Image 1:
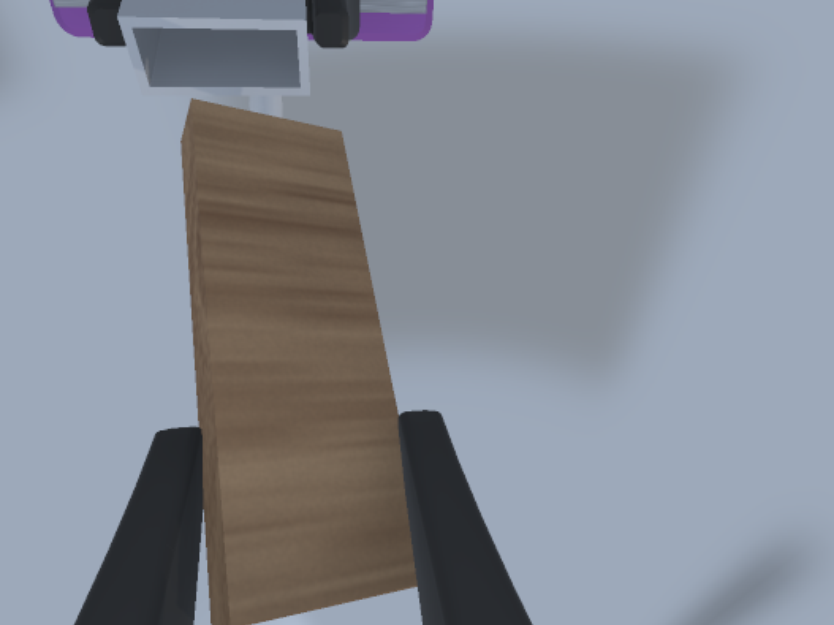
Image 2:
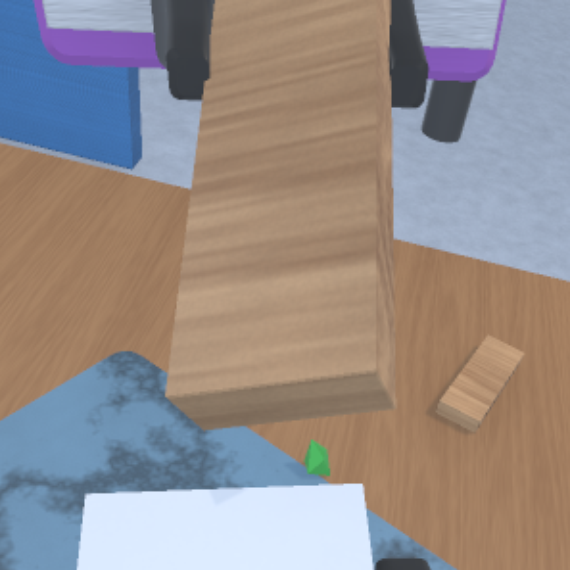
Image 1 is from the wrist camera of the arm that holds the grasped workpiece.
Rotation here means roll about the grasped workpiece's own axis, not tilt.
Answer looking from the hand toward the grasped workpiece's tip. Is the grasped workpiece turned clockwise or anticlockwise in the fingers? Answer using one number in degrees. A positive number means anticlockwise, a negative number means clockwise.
-22
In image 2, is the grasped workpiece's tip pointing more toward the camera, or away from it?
Toward
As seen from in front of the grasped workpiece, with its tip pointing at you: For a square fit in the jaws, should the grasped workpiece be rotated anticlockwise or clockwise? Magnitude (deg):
Clockwise, 22°
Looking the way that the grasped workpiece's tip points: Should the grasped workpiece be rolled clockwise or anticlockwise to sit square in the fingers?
Anticlockwise
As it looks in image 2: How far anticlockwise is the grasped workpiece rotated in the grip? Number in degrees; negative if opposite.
22
